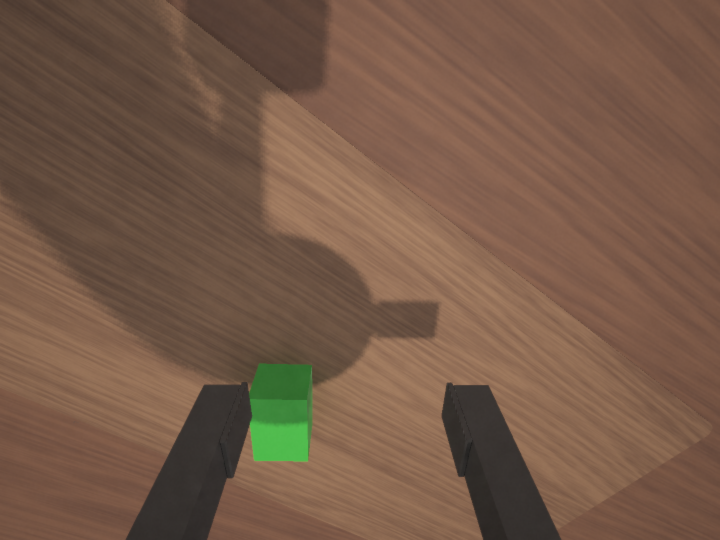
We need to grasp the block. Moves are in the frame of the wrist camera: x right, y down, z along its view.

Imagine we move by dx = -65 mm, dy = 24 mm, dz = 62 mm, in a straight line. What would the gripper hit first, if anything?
The block

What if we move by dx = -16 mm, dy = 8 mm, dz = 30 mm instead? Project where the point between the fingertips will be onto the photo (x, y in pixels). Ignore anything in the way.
[313, 392]

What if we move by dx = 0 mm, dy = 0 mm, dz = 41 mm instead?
[350, 369]

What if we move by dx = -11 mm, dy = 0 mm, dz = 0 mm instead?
[319, 398]

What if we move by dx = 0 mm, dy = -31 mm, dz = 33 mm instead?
[350, 307]
